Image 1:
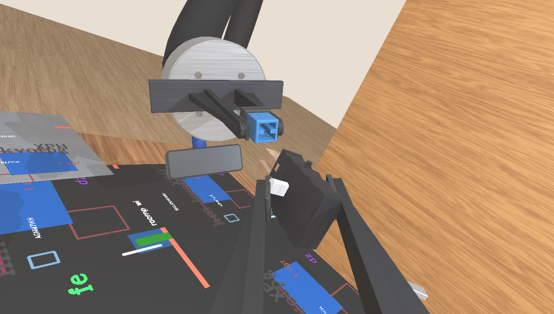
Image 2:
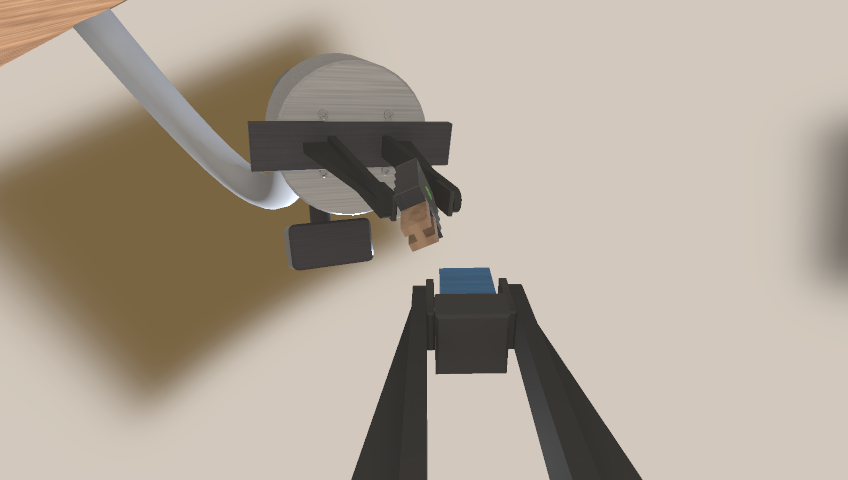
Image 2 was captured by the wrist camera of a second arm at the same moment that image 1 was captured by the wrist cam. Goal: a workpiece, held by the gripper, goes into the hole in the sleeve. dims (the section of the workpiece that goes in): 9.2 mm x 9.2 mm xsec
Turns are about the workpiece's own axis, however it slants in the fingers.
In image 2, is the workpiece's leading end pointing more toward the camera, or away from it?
toward

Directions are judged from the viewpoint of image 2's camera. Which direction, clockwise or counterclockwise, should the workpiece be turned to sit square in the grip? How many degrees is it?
29° clockwise

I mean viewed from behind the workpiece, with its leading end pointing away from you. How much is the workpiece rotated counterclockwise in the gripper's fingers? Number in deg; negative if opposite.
-29

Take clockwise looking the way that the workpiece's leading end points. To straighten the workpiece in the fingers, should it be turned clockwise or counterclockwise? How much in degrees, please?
29° counterclockwise
